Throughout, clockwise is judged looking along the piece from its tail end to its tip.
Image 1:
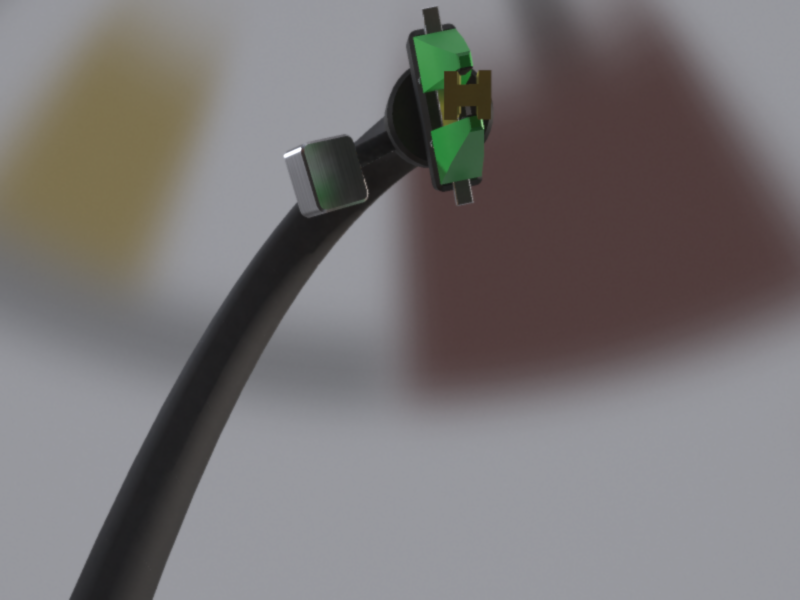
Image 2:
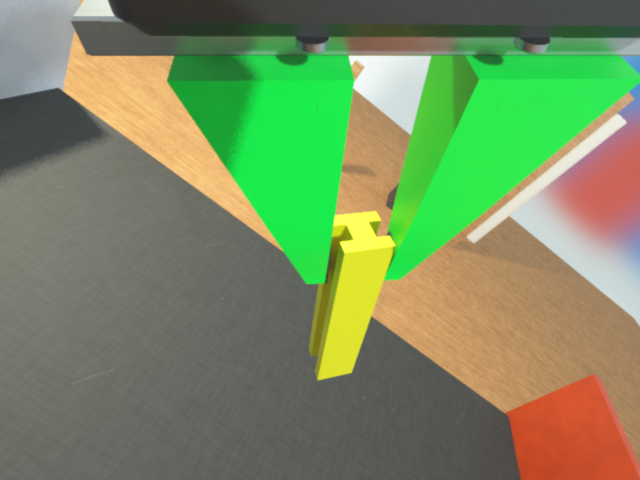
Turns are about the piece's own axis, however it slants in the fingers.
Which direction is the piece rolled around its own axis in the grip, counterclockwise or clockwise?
counterclockwise
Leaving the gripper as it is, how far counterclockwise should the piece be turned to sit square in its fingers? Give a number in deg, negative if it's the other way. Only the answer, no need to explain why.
-10.6
